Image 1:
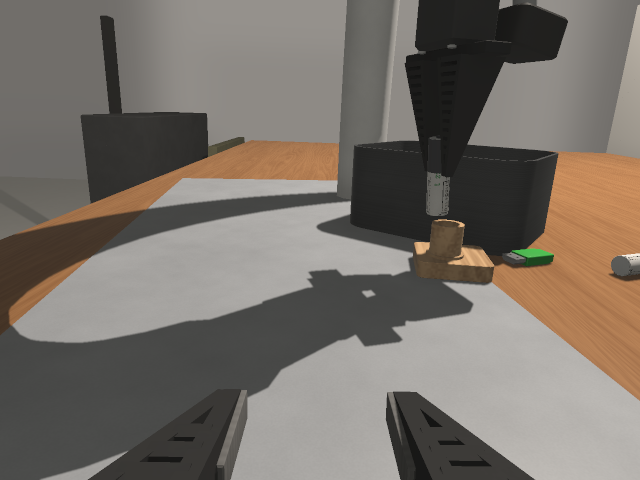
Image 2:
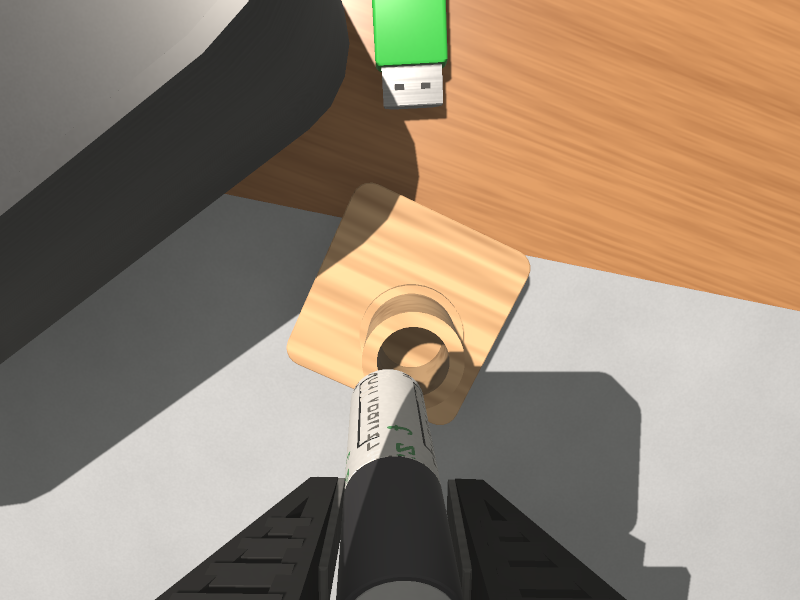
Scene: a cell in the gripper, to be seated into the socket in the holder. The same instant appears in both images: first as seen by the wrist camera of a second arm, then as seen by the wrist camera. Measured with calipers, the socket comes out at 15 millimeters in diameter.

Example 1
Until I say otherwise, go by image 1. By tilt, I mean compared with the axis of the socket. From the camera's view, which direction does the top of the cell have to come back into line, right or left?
Right
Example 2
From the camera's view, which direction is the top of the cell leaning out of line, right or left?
Left
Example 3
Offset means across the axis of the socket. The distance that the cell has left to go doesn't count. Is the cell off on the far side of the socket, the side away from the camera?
Yes
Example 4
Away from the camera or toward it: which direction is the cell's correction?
Toward the camera.
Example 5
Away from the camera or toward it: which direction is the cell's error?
Away from the camera.
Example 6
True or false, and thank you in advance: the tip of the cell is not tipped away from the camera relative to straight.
False
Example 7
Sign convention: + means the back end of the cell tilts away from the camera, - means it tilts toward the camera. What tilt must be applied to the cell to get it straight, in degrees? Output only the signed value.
+6
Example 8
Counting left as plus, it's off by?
8.0 mm
